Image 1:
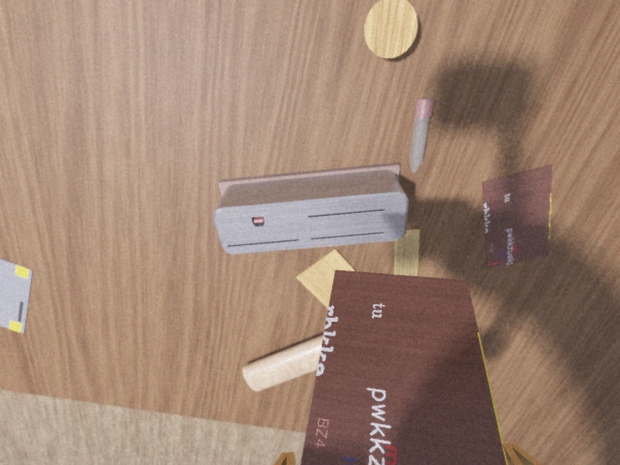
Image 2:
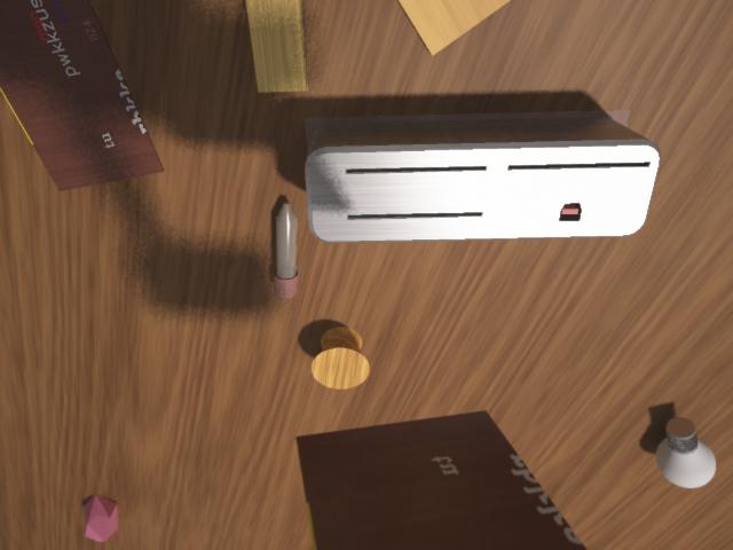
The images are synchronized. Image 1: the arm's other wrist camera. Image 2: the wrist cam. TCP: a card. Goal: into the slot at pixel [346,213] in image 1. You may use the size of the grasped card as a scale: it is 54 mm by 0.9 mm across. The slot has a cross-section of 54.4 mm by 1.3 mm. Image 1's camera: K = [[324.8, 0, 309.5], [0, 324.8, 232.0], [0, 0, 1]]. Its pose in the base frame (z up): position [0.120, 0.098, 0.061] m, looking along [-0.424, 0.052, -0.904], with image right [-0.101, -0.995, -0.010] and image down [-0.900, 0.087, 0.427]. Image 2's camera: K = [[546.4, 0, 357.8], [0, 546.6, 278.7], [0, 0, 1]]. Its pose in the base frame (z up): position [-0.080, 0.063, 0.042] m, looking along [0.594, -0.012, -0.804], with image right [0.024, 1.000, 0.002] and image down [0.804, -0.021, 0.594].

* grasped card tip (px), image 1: [398, 275]
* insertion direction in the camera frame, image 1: [0.00, -0.55, 0.84]
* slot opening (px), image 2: [414, 215]
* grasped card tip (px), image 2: [393, 423]
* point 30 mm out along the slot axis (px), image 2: [422, 247]
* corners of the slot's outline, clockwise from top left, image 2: [350, 215], [479, 212], [479, 215], [350, 218]
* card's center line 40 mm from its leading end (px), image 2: [443, 537]
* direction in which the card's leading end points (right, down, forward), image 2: [-0.20, -0.35, 0.91]
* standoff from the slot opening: 95 mm
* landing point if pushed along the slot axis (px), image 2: [381, 266]
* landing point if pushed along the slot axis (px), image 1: [365, 182]
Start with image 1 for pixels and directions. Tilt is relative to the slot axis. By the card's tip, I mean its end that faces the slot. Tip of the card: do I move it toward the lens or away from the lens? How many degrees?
Away from the lens, 4.8°
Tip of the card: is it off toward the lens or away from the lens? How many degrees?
Toward the lens, 4.8°
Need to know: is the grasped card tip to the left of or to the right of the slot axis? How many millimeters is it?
right, 18 mm
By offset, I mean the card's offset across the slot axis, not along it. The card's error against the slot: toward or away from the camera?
Toward
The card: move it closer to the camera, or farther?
Farther
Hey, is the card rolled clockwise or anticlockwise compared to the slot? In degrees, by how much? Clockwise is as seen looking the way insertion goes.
clockwise, 1.4 degrees
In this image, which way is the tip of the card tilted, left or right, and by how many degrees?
Right, 13.1 degrees
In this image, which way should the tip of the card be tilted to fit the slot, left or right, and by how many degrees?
Left, 13.1 degrees
